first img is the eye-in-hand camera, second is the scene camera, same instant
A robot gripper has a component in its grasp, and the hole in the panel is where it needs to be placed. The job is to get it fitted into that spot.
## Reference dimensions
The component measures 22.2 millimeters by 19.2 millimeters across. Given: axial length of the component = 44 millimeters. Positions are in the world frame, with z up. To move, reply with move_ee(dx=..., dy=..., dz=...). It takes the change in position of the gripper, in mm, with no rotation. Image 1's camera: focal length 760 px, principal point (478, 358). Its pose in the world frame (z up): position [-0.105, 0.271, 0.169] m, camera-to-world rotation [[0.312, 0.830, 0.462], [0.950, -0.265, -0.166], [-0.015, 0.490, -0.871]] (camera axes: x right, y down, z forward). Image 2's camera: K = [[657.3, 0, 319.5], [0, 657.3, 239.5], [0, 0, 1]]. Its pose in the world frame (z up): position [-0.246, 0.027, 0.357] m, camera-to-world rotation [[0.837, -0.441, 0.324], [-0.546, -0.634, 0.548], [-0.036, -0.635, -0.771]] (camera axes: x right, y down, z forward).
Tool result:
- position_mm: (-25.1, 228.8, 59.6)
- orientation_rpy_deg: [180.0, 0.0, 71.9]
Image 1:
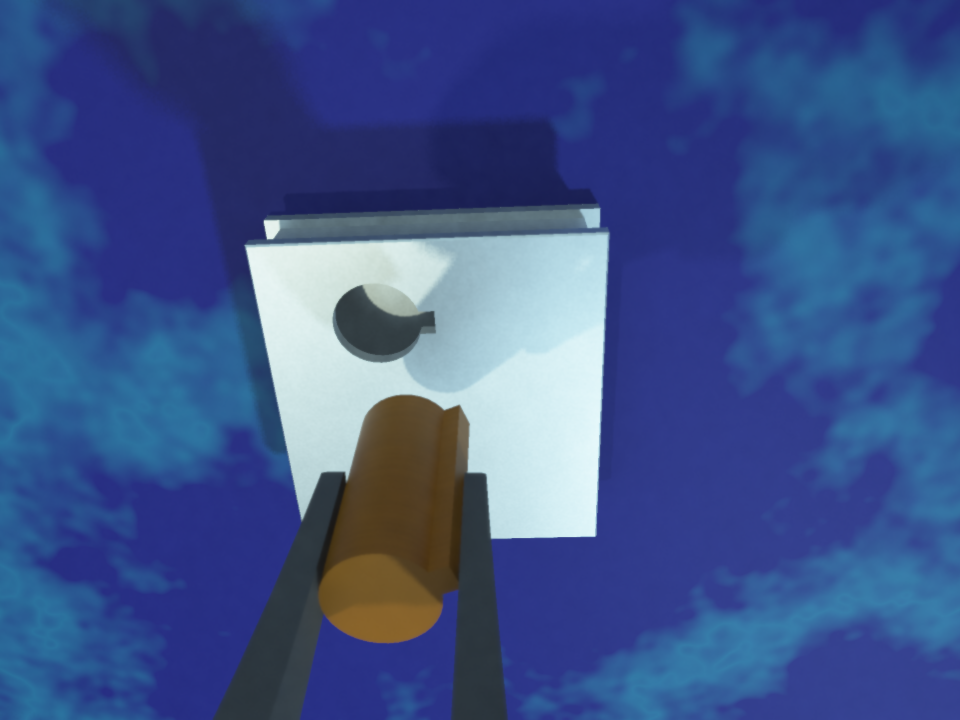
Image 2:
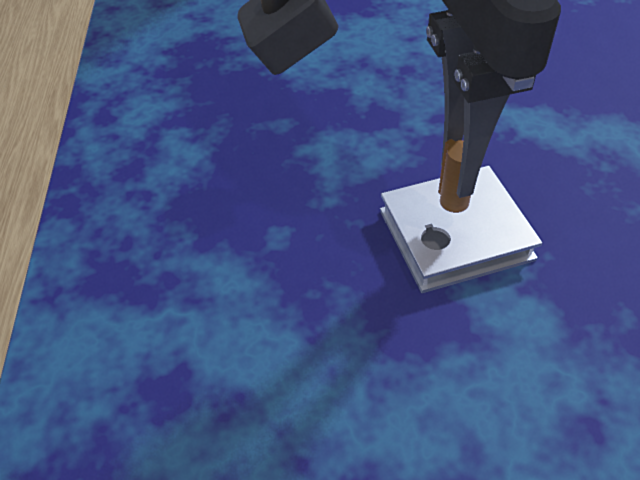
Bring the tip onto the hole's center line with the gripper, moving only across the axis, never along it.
move_ee(dx=-15.7, dy=-3.7, dz=0.0)
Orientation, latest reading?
[180.0, 0.0, 71.9]
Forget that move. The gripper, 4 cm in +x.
move_ee(dx=40.0, dy=0.0, dz=0.0)
